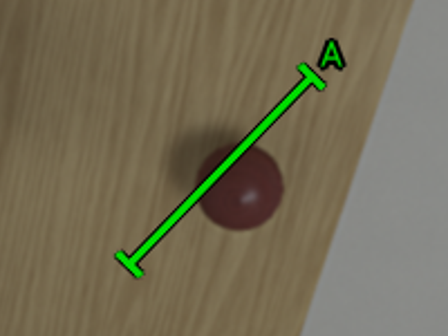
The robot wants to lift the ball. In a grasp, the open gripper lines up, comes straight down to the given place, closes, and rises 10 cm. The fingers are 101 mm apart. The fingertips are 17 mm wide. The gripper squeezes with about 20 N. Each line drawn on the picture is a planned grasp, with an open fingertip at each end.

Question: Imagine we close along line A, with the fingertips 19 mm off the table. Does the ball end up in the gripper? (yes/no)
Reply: yes
